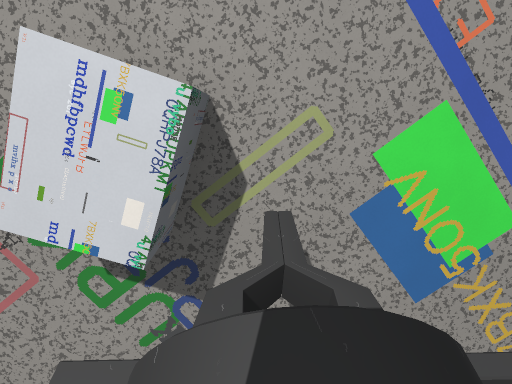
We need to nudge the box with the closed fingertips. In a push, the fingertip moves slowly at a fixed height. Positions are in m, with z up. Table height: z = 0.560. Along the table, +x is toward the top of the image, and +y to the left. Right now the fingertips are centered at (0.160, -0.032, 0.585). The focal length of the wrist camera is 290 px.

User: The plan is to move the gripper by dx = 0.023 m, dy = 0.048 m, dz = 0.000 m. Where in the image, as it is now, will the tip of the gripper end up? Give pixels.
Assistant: (144, 170)

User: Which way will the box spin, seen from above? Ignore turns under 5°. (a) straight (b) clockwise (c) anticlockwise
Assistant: a

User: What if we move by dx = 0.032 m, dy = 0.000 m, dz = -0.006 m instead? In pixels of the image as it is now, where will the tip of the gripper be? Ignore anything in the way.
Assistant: (277, 141)

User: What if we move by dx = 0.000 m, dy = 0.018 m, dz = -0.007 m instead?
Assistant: (229, 222)
